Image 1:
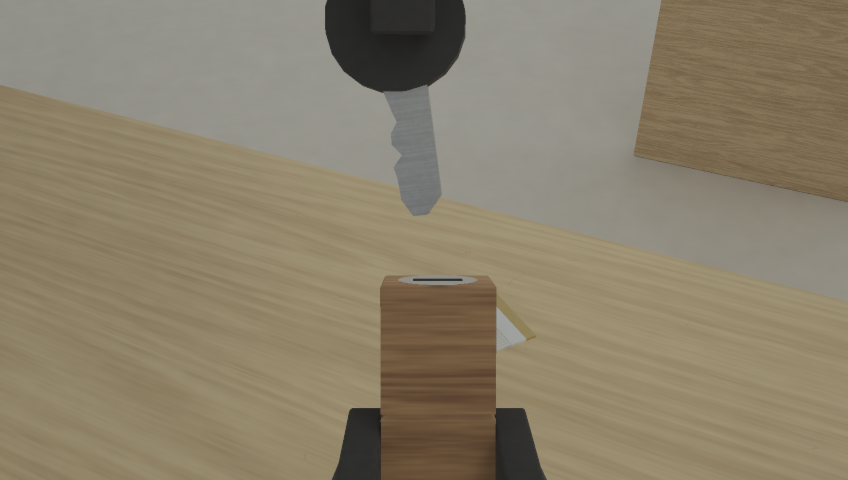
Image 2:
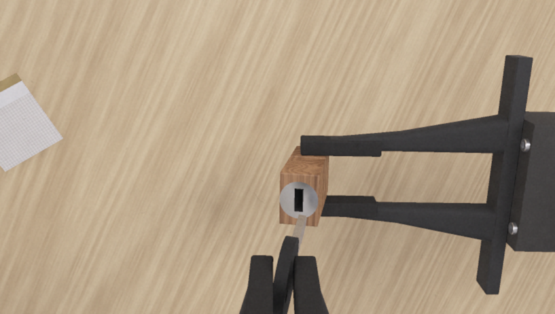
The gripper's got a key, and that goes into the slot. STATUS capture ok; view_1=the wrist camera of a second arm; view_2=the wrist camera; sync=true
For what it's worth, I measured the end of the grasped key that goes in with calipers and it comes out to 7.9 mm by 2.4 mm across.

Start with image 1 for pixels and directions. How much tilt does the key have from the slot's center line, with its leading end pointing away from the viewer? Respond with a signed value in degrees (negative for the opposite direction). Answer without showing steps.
0
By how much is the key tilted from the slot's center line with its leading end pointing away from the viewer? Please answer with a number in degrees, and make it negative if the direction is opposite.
0
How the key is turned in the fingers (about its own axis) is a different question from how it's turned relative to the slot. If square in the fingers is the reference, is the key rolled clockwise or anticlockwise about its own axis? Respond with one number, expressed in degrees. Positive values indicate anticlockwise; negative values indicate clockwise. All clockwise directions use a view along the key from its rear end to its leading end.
-4
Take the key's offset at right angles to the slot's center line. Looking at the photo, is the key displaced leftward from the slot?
Yes
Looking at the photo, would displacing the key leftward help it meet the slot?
No
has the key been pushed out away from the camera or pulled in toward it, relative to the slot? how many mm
pulled in toward the camera, 3.2 mm
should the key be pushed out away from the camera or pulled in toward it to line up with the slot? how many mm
pushed out away from the camera, 3.2 mm
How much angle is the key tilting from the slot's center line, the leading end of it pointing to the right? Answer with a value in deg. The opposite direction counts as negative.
7
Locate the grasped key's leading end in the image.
(420, 215)
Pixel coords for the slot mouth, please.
(437, 280)
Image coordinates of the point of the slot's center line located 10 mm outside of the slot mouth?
(437, 223)
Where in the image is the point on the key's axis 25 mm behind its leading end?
(401, 67)
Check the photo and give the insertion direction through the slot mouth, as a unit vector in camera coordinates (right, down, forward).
[0.00, 1.00, 0.08]
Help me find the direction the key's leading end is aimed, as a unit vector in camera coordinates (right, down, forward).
[0.13, 0.99, 0.07]
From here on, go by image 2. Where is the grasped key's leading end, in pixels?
(302, 220)
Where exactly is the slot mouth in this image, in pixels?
(298, 200)
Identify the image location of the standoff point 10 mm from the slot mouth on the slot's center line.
(294, 210)
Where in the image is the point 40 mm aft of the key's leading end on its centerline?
(280, 295)
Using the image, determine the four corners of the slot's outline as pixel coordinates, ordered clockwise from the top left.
(294, 188), (303, 189), (302, 212), (294, 211)
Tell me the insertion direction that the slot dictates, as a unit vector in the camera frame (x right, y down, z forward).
[0.19, -0.27, 0.95]
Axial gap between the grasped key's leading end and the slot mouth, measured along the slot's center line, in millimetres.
11.5 mm
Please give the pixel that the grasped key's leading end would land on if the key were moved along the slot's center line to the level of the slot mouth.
(307, 208)
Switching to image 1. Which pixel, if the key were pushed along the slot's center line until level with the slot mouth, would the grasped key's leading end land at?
(421, 282)
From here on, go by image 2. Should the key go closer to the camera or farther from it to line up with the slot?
Closer
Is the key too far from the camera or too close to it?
Too far from the camera, by 1.8 mm.
